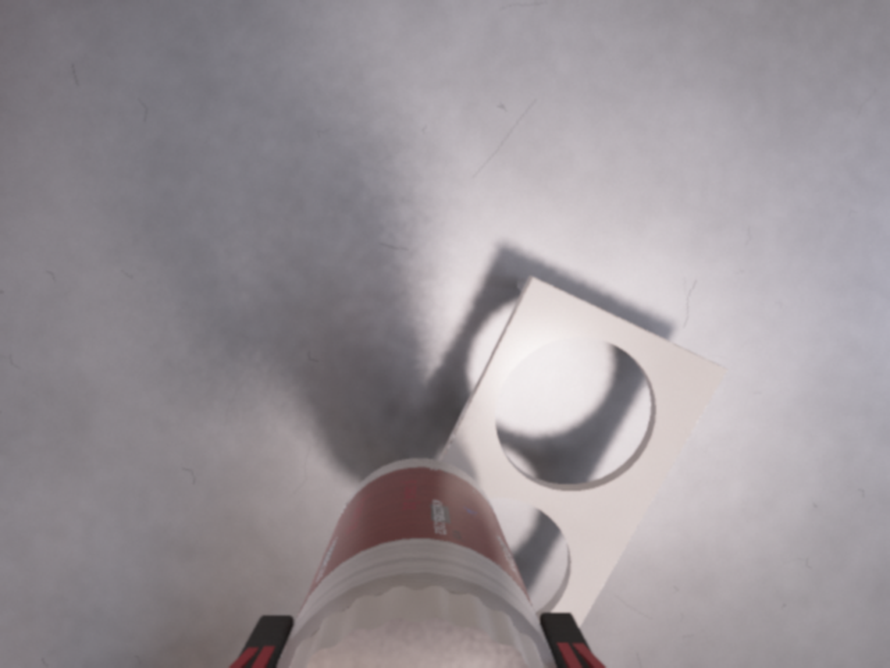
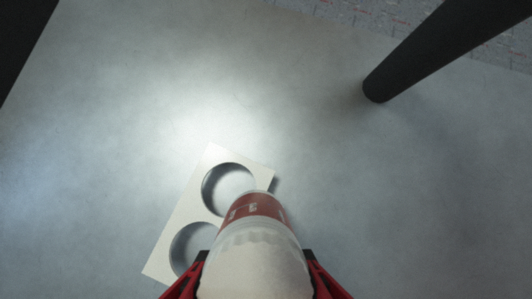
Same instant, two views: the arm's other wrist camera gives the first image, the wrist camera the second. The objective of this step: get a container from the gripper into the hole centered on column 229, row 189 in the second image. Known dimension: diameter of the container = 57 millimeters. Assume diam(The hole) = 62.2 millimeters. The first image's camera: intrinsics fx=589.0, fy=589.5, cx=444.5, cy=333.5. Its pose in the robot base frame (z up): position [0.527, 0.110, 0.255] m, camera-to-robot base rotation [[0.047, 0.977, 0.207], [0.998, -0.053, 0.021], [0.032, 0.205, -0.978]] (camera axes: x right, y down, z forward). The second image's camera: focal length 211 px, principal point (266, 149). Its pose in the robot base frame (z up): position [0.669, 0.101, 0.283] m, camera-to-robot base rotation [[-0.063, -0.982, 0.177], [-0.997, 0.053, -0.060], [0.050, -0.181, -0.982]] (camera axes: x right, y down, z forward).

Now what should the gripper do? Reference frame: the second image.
Swing the container's tail end 11° up in the image, pivoting on its leading end. Shift the container 30.6 mm left and 27.2 mm up in the image. Then guide it straight in.
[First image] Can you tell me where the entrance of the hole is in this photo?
(494, 568)
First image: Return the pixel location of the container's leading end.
(418, 536)
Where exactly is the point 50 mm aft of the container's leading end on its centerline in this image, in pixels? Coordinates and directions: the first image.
(417, 602)
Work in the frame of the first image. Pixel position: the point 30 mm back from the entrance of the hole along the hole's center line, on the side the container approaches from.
(504, 619)
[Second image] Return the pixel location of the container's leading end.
(256, 217)
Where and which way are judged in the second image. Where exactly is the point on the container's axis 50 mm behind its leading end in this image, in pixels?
(256, 239)
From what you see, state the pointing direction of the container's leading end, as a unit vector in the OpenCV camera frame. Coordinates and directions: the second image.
[-0.04, -0.01, 1.00]
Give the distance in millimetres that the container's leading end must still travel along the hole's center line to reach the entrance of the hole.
21.8 mm
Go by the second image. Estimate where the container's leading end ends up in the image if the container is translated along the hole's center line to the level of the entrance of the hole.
(256, 214)
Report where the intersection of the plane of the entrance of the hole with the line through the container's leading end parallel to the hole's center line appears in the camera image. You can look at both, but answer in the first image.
(419, 506)
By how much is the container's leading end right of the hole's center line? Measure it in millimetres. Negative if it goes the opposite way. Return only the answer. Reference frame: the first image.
-27.5
